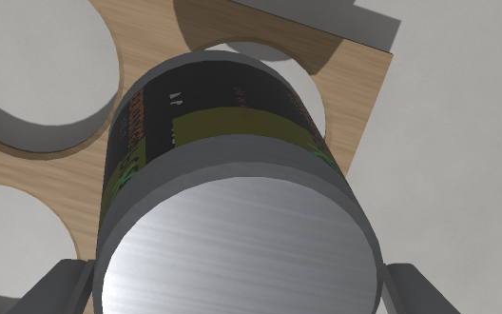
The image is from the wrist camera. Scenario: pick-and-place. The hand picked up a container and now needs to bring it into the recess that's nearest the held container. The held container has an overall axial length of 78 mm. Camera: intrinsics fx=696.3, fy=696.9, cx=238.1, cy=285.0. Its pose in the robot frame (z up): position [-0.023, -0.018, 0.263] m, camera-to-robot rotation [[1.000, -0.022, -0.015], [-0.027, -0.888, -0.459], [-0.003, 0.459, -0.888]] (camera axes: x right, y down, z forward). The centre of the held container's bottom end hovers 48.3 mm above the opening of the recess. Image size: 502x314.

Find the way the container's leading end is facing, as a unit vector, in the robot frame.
[-0.11, 0.12, -0.99]
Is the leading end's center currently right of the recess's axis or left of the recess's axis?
Left
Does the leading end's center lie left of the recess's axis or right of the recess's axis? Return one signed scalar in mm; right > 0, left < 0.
-8.9
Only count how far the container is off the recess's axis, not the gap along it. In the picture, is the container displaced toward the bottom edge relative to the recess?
No
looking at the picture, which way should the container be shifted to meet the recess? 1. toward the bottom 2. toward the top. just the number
1
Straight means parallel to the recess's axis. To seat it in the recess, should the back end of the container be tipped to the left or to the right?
left
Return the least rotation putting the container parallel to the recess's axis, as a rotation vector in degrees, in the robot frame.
[-7, -7, 0]
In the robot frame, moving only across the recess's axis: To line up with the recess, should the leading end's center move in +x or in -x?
+x
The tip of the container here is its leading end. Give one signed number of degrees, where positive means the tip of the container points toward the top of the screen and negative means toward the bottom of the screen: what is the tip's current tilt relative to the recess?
7
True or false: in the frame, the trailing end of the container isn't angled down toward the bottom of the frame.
False
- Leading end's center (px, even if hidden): (210, 151)
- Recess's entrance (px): (240, 132)
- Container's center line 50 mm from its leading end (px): (228, 235)
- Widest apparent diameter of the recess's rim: 171 px
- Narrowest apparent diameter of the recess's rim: 169 px
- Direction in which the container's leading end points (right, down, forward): [-0.11, -0.56, 0.82]
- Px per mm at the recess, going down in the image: 2.7
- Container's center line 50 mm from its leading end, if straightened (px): (202, 213)
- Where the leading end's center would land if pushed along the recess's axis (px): (216, 112)
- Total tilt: 10°
